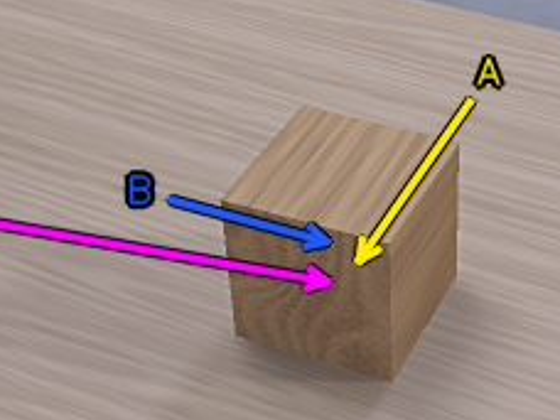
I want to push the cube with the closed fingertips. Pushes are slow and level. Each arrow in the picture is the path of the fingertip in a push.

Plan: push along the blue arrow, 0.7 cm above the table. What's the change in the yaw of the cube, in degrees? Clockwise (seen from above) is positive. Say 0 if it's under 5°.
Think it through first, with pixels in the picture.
The push goes from (171, 200) to (327, 241).
In the picture, it goes mostly right.
The center of mass is at (345, 239). Projected to the push's height, it's at (347, 275).
The push's line passes above the center of mass.
Pushing right, above the center of mass, turns it clockwise.
Answer: 23
